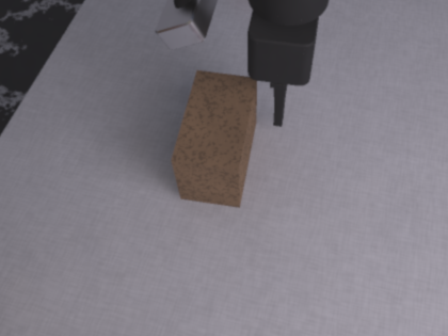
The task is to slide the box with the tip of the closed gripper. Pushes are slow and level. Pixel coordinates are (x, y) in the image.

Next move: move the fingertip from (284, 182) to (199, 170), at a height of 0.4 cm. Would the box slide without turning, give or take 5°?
No.

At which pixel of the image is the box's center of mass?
(218, 139)

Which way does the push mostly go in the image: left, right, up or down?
left
